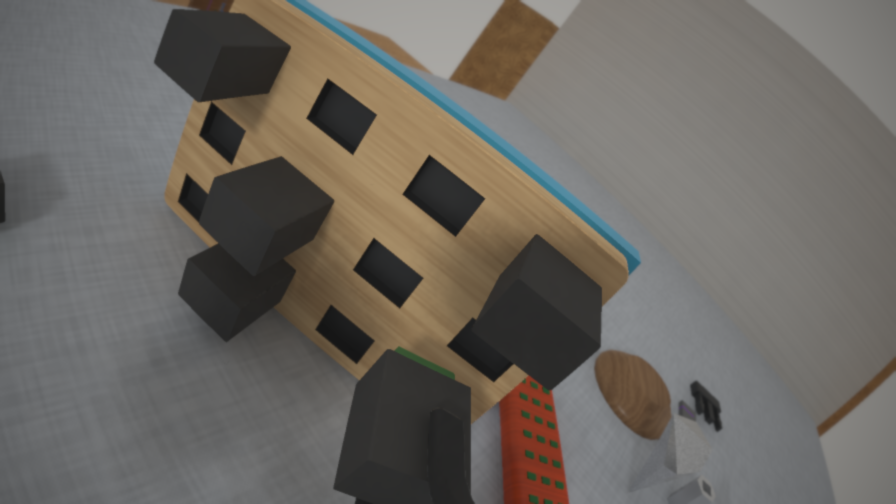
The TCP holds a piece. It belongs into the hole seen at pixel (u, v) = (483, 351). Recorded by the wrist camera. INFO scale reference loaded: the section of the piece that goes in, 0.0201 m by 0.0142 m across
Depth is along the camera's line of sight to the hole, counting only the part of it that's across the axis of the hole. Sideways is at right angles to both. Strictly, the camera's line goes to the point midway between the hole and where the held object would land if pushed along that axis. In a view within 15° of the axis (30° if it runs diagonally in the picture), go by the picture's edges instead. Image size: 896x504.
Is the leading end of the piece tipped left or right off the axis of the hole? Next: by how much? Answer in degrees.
Left, 19 deg

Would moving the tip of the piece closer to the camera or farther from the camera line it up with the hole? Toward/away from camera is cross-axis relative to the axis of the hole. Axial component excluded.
Farther

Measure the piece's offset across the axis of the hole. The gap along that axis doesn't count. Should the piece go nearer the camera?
No

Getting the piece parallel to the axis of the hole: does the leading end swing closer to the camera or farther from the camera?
Farther

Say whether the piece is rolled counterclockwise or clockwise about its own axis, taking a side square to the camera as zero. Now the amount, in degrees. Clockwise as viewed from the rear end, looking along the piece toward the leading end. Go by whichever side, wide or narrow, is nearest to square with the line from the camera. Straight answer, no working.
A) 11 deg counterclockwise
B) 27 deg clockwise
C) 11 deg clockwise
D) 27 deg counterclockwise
B

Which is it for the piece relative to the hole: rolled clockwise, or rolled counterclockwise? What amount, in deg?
Clockwise, 1 deg

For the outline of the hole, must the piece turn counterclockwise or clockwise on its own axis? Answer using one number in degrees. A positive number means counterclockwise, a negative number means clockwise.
1

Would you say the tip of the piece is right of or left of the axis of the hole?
Left

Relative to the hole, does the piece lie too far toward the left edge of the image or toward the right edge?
It lies too far toward the left edge.

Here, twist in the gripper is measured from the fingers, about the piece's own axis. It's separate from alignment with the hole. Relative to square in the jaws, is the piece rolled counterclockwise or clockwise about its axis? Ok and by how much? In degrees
Counterclockwise, 11 deg
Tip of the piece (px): (414, 371)
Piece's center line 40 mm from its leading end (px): (401, 489)
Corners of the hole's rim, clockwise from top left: (472, 317), (522, 356), (493, 382), (446, 345)
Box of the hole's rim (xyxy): [446, 317, 522, 382]
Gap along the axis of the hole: 31.9 mm
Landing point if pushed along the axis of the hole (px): (446, 322)
